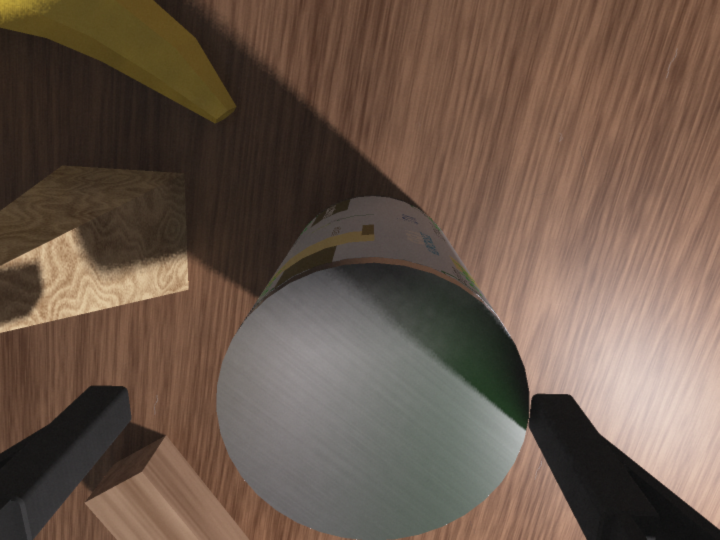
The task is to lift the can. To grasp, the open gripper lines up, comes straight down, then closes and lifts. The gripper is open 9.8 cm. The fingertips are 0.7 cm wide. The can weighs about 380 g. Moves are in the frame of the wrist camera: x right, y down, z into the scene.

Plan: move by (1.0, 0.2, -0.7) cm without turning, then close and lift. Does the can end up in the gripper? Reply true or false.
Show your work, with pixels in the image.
Open fingertips: (159, 421) and (583, 430)
Their height above the table: 11.3 cm
Way in: clear.
Between the pads: nothing. They close 0.3 cm short of it.
Answer: false

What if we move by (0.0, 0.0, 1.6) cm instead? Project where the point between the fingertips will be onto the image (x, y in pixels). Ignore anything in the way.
(331, 392)
